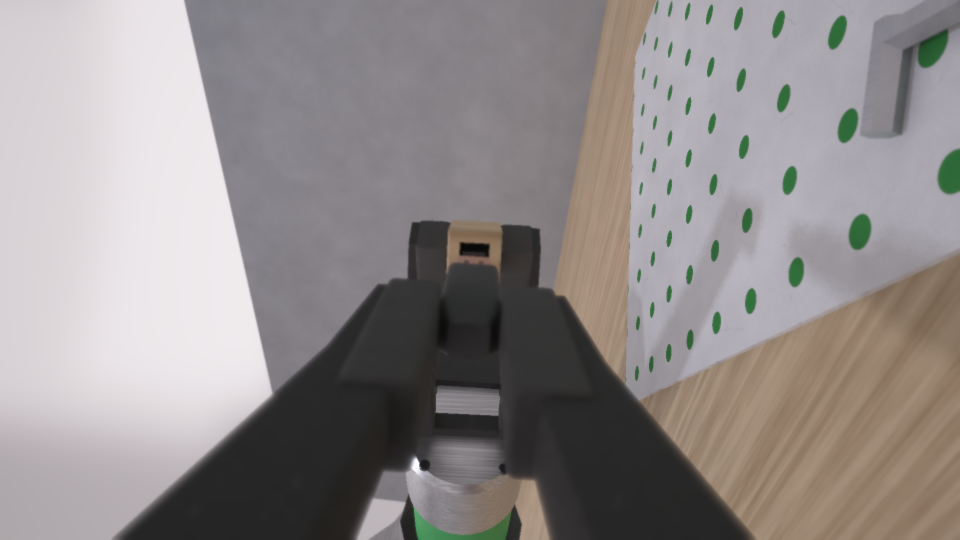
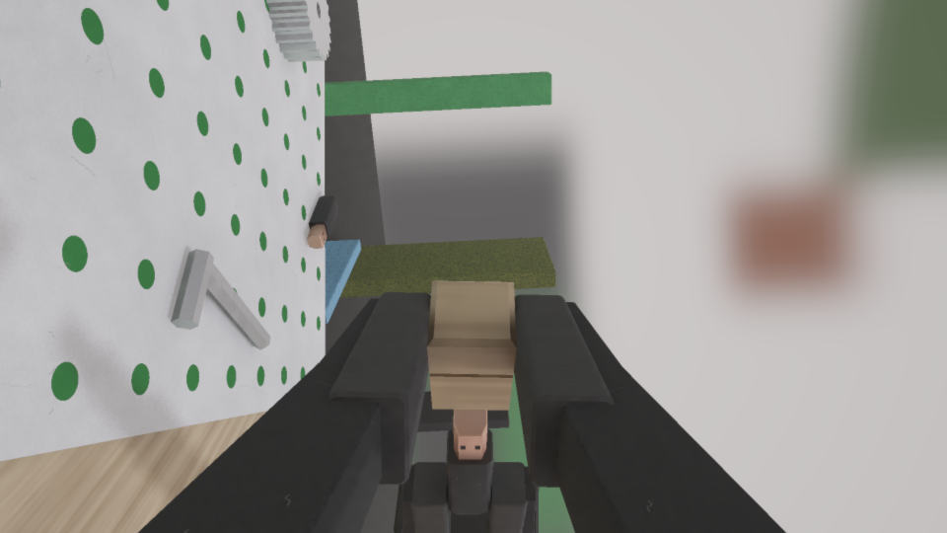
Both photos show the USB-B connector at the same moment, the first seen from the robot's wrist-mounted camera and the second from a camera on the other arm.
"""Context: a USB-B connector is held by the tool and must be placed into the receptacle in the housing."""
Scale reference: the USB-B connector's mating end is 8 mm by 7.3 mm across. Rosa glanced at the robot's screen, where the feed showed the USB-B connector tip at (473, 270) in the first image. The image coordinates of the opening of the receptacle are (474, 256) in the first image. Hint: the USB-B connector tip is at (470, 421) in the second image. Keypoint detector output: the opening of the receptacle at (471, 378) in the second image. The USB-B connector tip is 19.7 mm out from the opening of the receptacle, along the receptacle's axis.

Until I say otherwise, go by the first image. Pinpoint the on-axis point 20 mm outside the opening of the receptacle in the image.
(473, 270)
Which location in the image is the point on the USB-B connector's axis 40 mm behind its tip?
(469, 327)
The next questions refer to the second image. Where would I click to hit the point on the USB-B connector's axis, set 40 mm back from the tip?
(469, 493)
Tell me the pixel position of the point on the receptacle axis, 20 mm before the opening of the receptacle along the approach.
(470, 422)
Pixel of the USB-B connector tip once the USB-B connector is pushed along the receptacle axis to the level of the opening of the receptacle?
(471, 378)
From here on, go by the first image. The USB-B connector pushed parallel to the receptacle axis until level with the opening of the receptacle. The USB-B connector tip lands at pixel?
(474, 256)
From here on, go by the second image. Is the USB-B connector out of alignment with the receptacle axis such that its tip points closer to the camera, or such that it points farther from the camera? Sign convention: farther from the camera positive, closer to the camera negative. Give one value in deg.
4
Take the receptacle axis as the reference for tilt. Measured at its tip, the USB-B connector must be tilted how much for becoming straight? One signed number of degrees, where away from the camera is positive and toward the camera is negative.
-4°
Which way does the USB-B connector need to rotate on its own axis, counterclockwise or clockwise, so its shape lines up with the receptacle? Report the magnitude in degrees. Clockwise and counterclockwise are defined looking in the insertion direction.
counterclockwise, 1°
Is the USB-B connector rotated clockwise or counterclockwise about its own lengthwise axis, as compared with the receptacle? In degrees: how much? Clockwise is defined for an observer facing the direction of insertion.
clockwise, 1°
